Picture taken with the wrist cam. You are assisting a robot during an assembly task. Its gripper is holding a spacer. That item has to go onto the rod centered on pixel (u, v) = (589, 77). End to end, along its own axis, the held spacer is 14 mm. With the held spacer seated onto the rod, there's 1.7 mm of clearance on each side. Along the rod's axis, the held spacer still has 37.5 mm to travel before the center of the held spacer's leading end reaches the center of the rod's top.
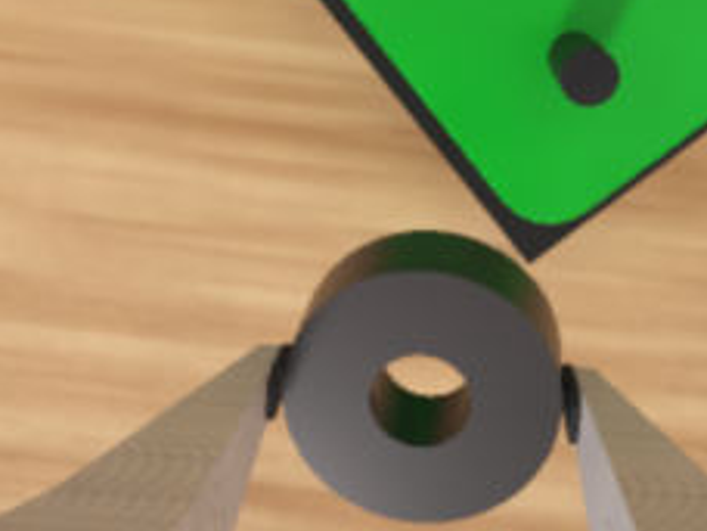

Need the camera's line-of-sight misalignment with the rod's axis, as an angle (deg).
8.2°
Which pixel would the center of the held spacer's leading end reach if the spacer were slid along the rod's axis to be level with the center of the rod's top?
[434, 279]
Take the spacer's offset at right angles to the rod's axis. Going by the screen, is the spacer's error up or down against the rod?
The error is down on the screen.
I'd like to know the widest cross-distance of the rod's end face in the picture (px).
61 px
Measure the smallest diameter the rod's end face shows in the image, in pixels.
58 px
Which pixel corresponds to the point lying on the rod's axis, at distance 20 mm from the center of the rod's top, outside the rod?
[603, 94]
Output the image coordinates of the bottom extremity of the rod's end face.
[588, 107]
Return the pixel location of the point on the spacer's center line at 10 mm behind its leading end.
[423, 386]
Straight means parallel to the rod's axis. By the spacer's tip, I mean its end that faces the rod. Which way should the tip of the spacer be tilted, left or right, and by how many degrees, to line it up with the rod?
Left, 3.3 degrees
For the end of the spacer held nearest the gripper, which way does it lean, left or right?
left
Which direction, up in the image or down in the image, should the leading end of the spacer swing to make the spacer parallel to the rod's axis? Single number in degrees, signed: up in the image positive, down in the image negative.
-7.5
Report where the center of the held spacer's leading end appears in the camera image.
[429, 352]
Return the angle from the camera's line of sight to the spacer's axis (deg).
25.1°
